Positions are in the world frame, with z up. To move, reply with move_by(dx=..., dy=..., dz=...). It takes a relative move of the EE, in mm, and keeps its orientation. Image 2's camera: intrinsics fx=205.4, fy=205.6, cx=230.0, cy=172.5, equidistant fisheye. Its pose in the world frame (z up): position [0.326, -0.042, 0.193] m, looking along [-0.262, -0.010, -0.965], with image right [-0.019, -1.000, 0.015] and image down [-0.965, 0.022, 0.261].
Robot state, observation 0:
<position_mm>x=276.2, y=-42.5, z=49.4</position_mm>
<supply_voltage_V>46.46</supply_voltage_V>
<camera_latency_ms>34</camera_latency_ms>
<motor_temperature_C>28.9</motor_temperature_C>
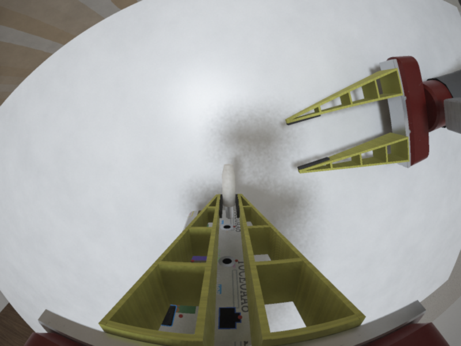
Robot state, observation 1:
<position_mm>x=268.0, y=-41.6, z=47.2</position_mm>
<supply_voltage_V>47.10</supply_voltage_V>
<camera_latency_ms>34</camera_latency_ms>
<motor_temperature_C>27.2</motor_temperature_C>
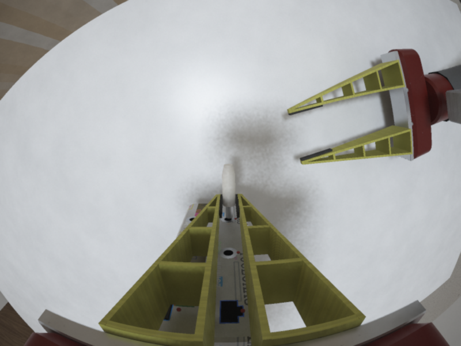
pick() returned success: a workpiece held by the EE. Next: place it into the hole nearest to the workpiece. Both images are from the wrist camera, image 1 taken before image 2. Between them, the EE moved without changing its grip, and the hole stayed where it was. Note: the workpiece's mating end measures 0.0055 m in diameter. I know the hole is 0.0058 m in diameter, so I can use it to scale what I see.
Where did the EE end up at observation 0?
x=276.2, y=-42.5, z=49.4
